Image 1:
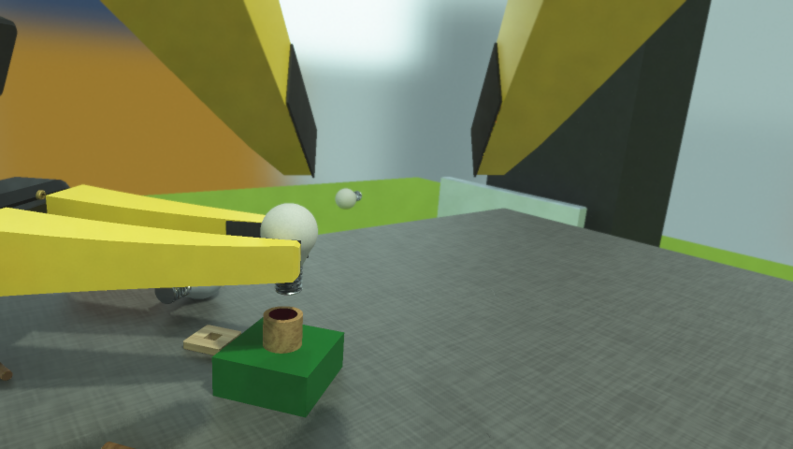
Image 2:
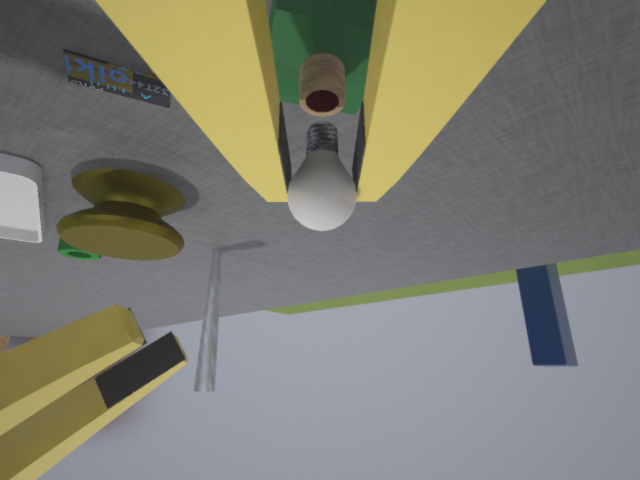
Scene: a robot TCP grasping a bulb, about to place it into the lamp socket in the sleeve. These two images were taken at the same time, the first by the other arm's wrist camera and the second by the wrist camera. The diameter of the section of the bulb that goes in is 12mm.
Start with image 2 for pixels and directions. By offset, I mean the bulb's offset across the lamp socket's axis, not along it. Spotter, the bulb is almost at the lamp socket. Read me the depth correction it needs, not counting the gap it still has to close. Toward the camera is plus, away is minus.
+2.0 mm
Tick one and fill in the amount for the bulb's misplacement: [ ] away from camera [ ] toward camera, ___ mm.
Away from camera, 2.0 mm
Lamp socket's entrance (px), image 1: [283, 314]
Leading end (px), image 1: [288, 290]
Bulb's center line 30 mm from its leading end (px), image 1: [289, 222]
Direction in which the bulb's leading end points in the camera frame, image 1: [-0.07, 0.96, 0.26]
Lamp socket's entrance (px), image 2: [322, 101]
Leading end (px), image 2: [322, 130]
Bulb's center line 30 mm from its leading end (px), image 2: [321, 206]
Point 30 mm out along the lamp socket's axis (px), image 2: [322, 173]
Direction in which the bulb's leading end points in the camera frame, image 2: [0.01, -0.94, 0.34]
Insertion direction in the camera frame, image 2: [0.00, -0.94, 0.34]
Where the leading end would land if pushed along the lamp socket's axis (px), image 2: [322, 105]
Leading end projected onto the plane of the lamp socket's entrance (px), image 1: [287, 314]
